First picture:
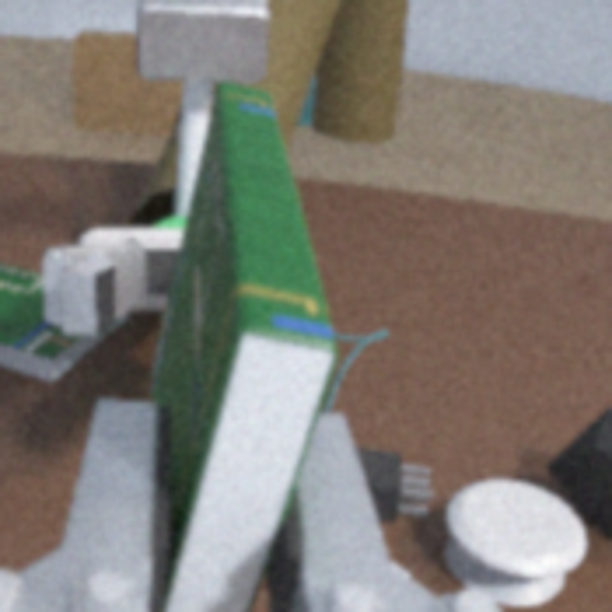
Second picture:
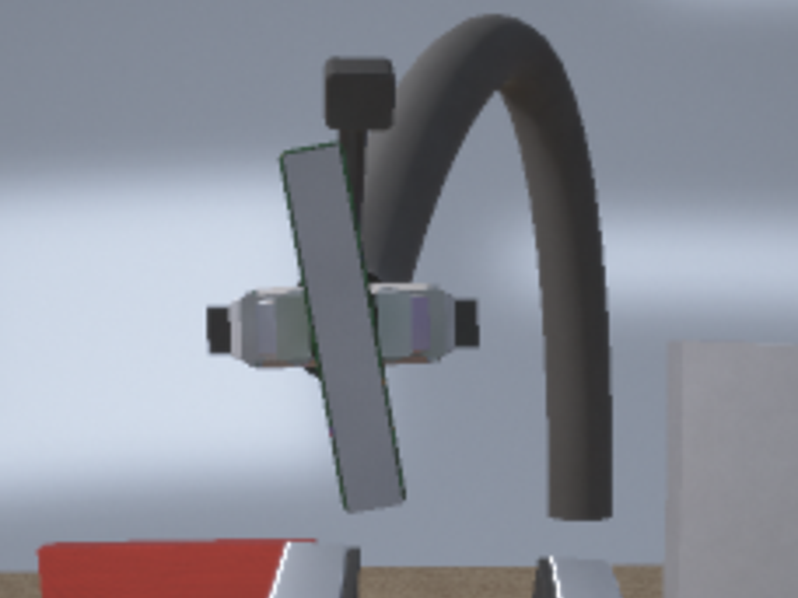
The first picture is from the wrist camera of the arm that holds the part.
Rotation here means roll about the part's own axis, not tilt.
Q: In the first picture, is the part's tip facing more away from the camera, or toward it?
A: away
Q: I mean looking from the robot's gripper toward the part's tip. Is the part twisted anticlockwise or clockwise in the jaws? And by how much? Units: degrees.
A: clockwise, 8°
